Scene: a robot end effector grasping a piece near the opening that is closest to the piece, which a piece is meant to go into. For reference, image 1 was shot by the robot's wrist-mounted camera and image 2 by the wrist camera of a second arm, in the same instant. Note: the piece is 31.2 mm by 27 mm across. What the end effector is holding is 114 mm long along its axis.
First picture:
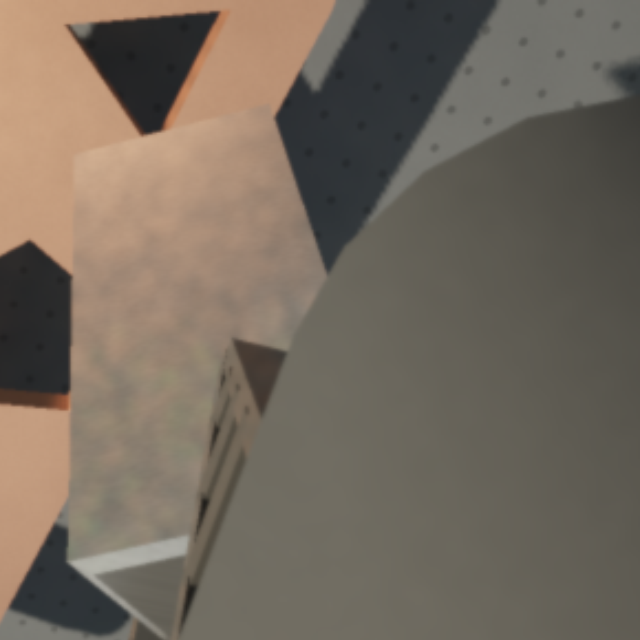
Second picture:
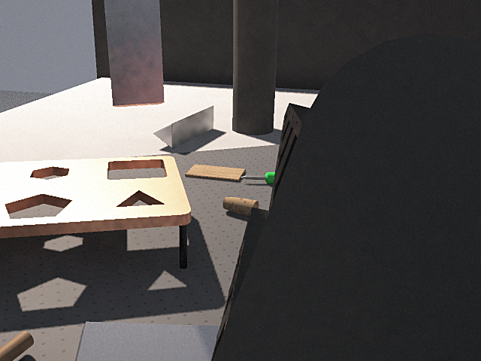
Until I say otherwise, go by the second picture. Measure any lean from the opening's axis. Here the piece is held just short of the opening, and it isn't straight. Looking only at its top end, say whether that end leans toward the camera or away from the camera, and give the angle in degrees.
Away from the camera, 1.9°
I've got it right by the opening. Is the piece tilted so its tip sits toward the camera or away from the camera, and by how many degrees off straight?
Tip toward the camera, 1.9°
